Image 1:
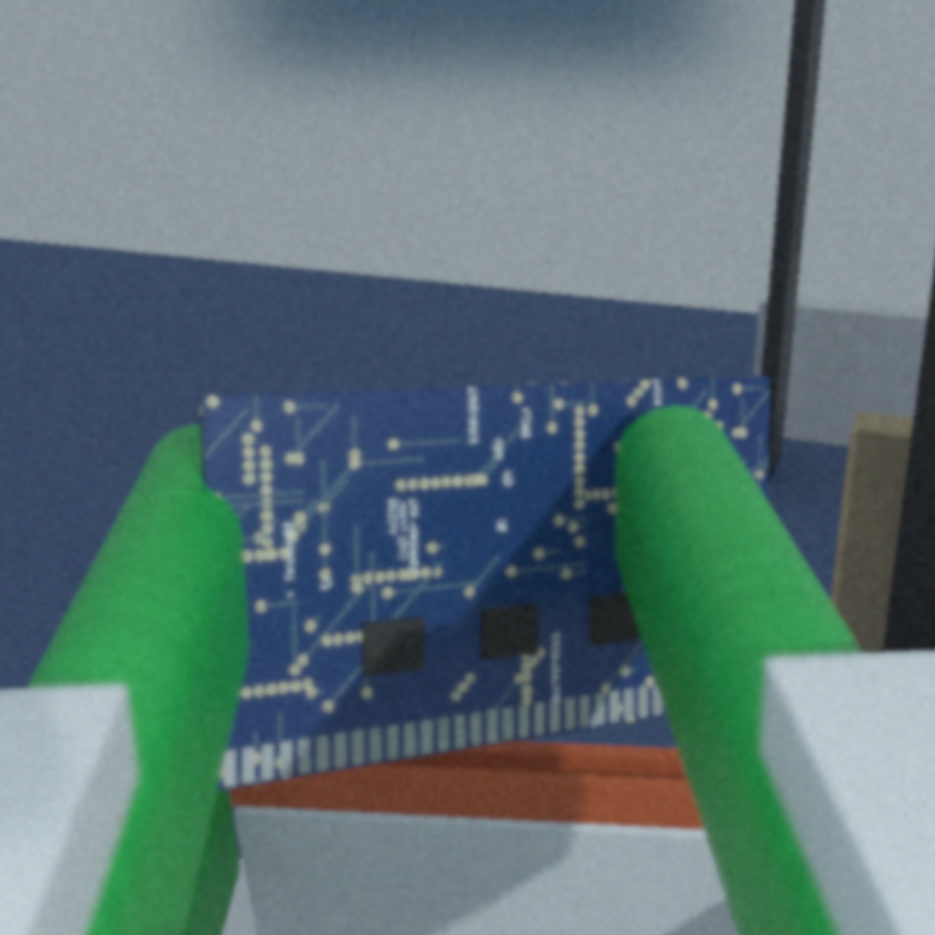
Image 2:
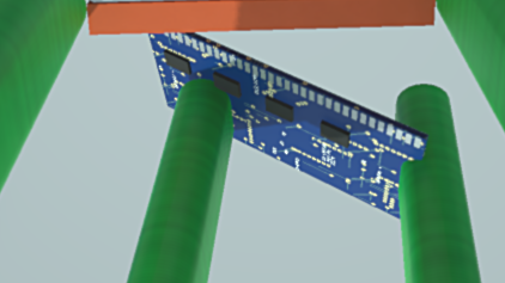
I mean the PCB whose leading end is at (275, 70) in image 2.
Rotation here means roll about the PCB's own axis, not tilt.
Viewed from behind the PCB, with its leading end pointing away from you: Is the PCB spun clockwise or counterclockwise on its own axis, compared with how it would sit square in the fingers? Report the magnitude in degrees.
Counterclockwise, 25 degrees
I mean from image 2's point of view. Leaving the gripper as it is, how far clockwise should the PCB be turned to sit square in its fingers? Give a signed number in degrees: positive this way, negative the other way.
-25
